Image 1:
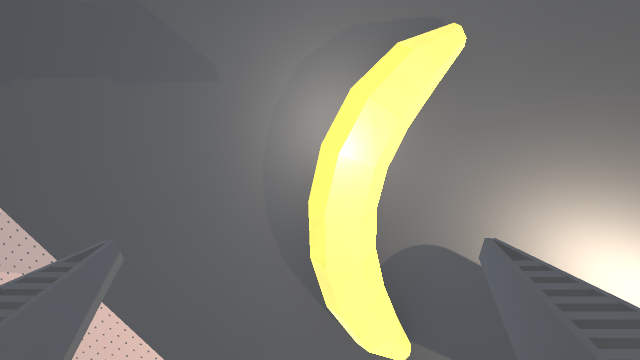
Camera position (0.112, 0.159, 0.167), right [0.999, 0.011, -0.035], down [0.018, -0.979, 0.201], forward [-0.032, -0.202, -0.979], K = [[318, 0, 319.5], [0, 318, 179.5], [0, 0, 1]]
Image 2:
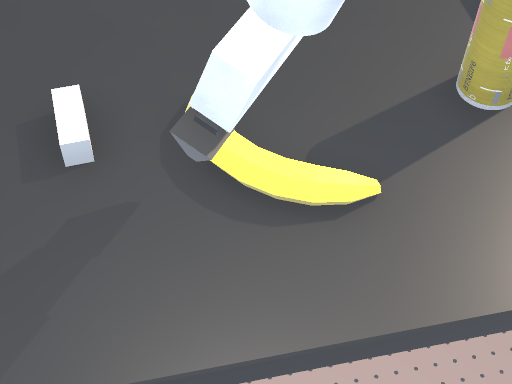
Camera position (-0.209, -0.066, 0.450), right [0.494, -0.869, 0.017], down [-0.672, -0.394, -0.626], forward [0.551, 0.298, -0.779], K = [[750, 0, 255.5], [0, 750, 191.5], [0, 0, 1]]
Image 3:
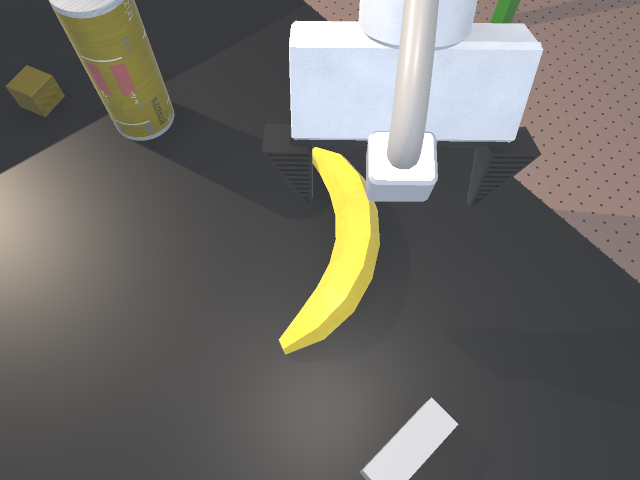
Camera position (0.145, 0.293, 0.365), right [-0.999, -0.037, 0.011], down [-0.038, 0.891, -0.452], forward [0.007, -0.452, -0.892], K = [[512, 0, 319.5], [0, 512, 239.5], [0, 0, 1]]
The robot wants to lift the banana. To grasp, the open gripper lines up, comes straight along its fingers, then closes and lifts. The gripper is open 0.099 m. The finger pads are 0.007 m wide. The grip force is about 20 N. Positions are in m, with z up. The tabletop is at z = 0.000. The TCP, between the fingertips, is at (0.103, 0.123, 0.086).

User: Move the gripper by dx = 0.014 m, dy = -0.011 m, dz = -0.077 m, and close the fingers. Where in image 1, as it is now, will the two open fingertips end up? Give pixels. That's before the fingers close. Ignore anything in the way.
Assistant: (245, 208) and (438, 206)

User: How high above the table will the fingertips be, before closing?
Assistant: 0.009 m

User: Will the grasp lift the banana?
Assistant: Yes.

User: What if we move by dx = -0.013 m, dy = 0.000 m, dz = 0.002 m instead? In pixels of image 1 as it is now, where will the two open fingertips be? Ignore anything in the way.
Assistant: (66, 251) and (433, 250)
